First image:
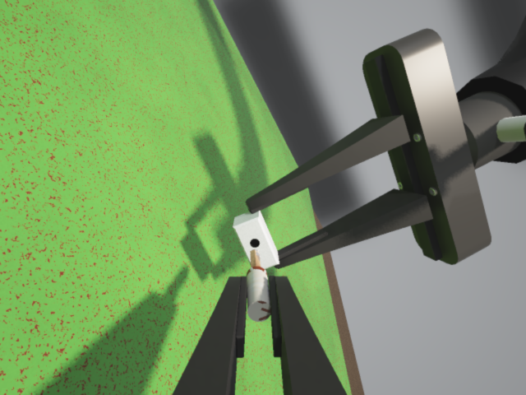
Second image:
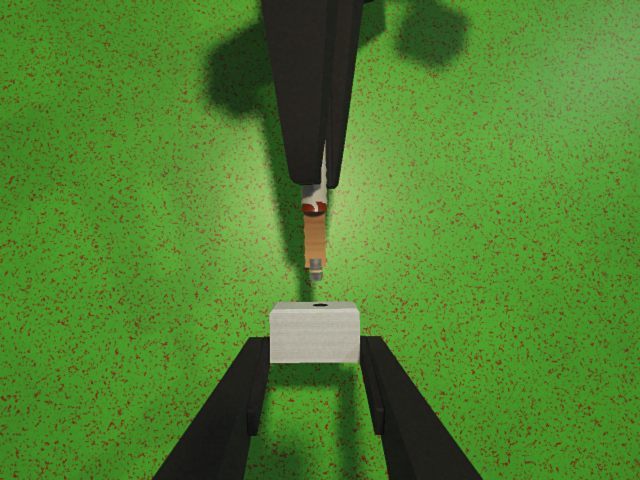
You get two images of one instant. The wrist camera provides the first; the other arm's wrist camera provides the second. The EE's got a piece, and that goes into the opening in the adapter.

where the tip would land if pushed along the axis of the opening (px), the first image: (254, 245)
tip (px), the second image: (316, 280)
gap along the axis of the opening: 8 mm
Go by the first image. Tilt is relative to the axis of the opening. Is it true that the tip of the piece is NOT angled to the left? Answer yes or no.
no
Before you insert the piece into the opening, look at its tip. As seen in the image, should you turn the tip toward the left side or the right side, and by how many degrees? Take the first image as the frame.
The right side, 2 degrees
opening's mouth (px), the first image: (254, 243)
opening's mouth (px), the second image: (320, 305)
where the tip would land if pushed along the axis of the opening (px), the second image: (316, 304)
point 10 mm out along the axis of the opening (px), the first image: (254, 251)
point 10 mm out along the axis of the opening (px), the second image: (320, 276)
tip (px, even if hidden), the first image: (254, 252)
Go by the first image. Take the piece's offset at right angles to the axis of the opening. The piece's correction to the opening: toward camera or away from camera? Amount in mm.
Toward camera, 2 mm.
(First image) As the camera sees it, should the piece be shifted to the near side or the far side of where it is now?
the near side
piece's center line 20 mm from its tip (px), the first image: (256, 271)
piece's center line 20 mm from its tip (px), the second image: (314, 222)
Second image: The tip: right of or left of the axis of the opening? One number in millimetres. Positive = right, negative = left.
-1
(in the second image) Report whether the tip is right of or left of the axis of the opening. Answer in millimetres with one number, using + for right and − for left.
-1
